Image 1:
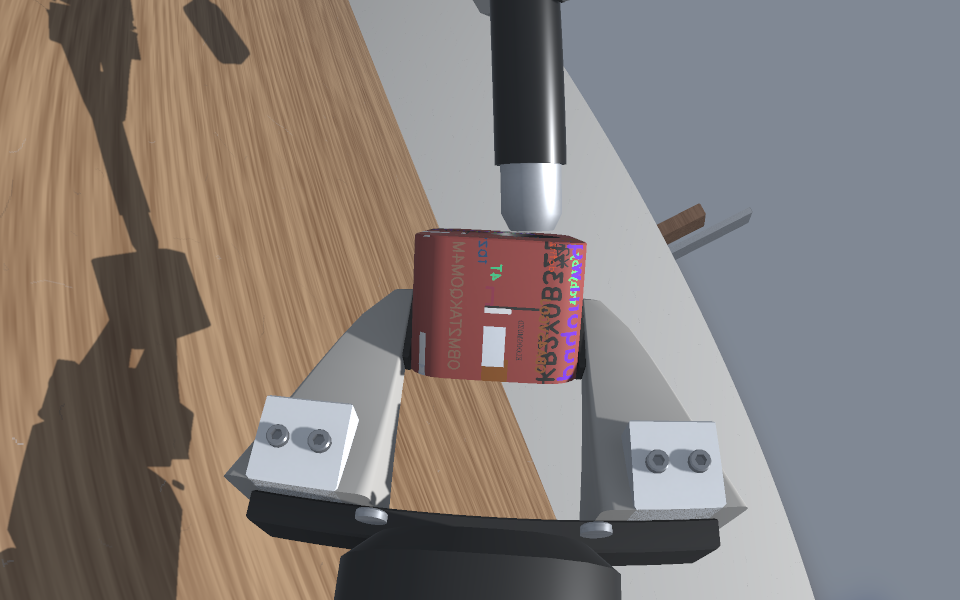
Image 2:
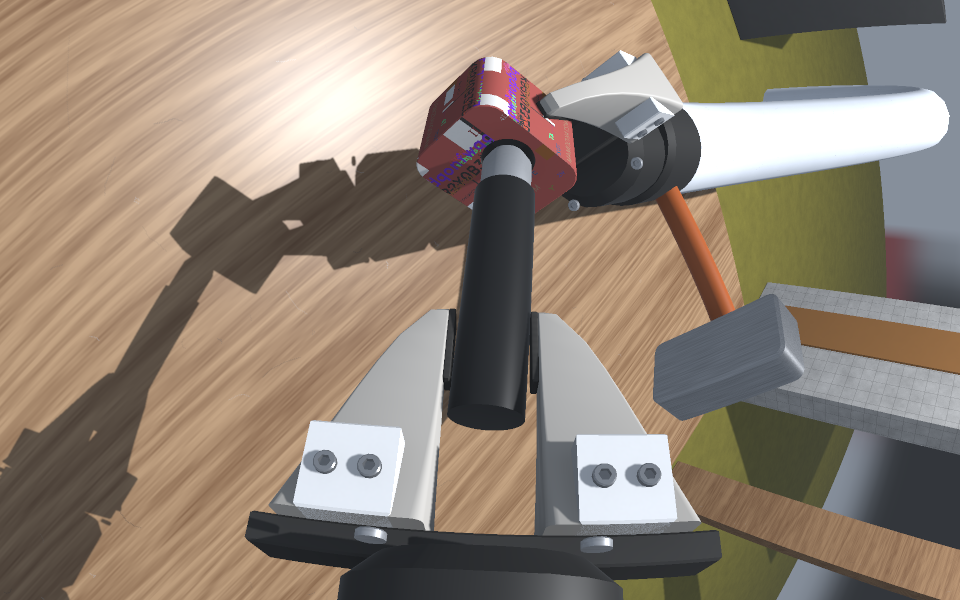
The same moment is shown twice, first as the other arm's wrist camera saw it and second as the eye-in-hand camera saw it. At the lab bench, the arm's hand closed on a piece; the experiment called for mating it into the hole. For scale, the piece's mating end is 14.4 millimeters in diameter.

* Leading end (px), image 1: [531, 229]
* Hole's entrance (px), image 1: [525, 235]
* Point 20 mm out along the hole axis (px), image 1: [530, 150]
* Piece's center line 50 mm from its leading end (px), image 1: [525, 24]
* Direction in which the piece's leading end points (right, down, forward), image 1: [0.03, 0.98, 0.20]
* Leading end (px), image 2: [507, 157]
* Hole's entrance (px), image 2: [508, 160]
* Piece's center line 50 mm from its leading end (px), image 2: [496, 301]
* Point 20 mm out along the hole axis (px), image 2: [505, 206]
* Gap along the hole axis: 1.3 mm
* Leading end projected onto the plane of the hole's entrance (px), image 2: [507, 155]
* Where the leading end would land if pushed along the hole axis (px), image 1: [531, 235]
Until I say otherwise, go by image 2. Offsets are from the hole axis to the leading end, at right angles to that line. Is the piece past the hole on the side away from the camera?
No
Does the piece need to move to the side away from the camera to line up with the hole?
Yes
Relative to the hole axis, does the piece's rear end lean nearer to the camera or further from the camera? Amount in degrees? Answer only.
Further, 4°
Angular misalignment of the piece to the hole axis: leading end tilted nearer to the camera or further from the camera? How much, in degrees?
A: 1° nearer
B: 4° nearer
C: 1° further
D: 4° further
B
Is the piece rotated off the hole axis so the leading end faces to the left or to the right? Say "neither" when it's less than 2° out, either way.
neither
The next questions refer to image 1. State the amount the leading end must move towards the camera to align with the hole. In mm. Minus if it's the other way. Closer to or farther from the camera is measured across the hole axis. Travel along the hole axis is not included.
1.5
